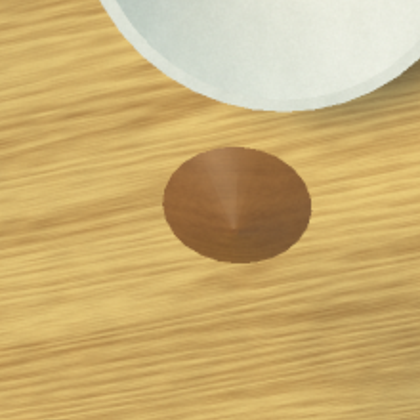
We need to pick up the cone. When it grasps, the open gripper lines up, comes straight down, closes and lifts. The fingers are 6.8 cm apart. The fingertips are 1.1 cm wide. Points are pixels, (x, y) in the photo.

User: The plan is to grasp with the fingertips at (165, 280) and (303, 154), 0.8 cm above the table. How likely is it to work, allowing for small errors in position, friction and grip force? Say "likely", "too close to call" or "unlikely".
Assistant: unlikely
